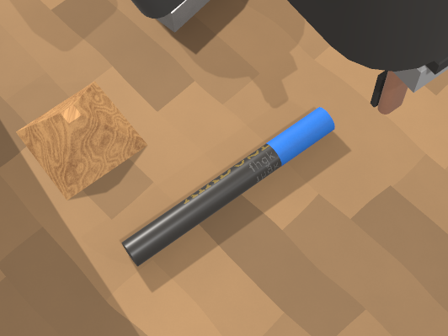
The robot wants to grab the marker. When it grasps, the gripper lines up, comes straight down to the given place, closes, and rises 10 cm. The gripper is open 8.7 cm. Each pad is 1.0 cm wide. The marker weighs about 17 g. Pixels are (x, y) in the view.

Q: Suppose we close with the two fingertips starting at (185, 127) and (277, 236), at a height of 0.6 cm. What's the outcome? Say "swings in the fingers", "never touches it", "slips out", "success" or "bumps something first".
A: success
